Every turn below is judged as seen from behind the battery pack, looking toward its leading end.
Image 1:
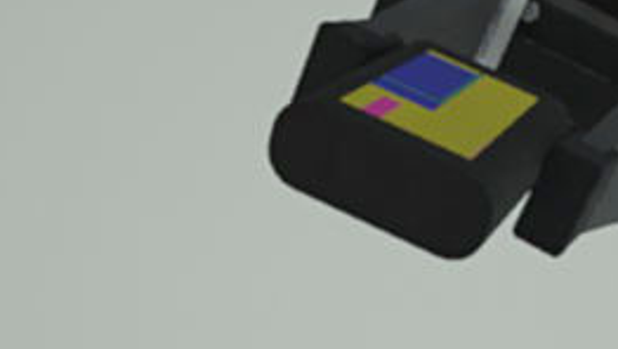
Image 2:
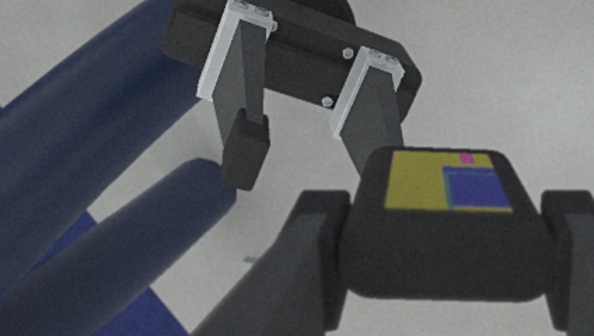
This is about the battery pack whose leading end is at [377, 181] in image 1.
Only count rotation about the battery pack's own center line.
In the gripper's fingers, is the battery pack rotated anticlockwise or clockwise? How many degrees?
clockwise, 3°
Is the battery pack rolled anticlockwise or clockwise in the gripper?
clockwise
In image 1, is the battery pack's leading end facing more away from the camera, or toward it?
toward
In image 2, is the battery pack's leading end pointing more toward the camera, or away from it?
away
